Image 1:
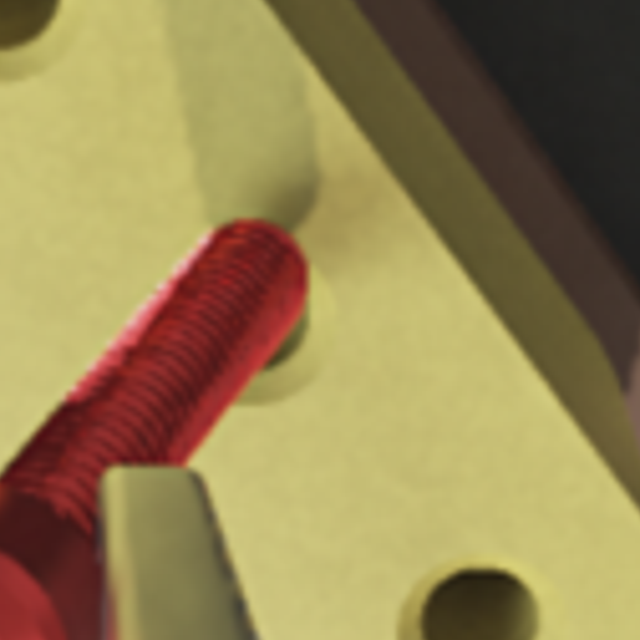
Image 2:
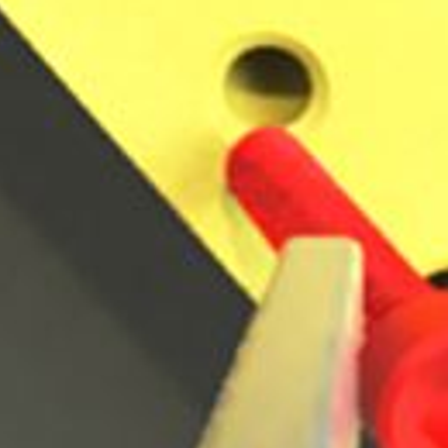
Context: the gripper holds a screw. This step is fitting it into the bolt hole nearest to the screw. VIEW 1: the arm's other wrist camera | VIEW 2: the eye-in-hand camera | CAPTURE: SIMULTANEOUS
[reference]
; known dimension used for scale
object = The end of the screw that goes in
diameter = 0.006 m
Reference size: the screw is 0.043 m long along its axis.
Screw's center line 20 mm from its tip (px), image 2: x=346, y=265
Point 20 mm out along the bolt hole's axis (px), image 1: x=255, y=481
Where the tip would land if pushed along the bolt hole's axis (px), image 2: x=267, y=149
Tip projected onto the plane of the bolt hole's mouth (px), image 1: x=252, y=249
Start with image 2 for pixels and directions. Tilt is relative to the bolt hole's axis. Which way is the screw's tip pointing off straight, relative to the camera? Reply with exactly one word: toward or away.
away
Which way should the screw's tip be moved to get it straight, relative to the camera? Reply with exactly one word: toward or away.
toward
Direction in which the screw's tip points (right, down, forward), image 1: [0.33, -0.37, 0.87]
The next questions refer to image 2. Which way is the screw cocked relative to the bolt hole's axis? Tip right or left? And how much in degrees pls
16° left
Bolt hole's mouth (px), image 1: x=248, y=324
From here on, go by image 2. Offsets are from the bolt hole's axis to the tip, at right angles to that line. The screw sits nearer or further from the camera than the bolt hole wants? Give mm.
Further, 3.9 mm.
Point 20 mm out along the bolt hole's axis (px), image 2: x=253, y=192
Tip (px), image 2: x=264, y=166
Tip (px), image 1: x=253, y=273
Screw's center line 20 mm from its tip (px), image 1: x=129, y=426
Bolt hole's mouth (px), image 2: x=266, y=93
